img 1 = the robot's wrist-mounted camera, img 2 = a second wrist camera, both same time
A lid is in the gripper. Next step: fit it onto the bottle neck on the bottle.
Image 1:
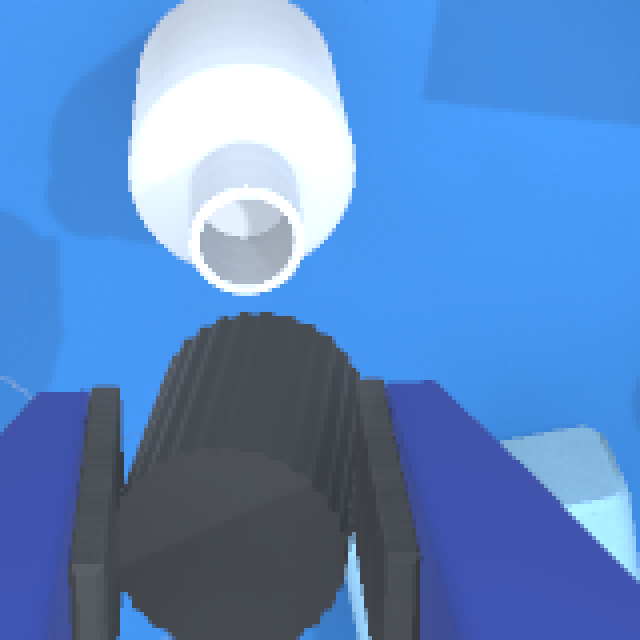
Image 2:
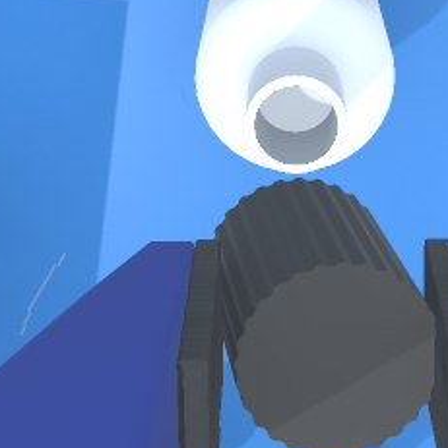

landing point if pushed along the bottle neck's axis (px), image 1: (250, 227)
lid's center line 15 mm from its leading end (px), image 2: (324, 326)
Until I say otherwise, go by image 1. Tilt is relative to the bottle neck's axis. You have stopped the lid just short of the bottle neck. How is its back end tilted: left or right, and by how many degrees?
Left, 8.8°
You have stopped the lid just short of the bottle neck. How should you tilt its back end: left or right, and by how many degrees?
Right, 8.8°
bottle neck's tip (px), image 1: (247, 242)
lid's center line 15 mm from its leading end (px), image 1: (240, 500)
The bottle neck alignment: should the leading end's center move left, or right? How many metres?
0.0004 m left
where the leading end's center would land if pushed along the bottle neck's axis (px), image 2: (293, 139)
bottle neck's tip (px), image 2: (296, 125)
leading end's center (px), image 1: (263, 404)
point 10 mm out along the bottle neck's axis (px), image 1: (250, 280)
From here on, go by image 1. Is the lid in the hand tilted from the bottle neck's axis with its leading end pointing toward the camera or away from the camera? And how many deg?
0.2° toward
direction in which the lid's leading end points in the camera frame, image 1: [0.08, -0.34, 0.94]
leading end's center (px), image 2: (296, 263)
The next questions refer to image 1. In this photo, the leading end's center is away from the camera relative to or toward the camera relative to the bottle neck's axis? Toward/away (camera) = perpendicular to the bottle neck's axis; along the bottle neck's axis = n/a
toward
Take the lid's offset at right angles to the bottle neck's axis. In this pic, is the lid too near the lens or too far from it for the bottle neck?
Too near
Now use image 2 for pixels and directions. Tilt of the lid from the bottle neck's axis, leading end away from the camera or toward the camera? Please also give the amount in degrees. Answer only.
0.6° away
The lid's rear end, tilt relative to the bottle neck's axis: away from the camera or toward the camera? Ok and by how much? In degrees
0.6° toward
